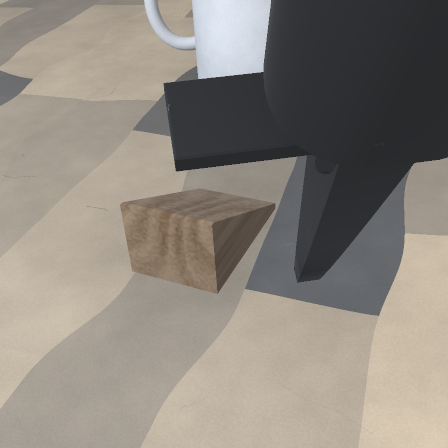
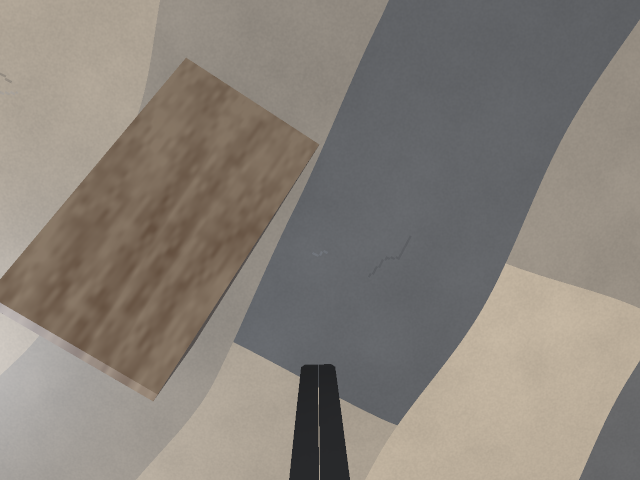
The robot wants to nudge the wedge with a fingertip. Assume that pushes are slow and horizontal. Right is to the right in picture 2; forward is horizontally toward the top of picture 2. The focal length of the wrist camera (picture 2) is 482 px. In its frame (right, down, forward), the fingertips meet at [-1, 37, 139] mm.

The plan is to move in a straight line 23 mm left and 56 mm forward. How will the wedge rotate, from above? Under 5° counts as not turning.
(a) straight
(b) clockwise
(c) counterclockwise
c

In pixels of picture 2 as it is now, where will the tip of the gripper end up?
[232, 172]

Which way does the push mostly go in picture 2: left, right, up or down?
up

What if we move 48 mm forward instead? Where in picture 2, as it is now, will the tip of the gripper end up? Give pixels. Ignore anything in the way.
[318, 203]
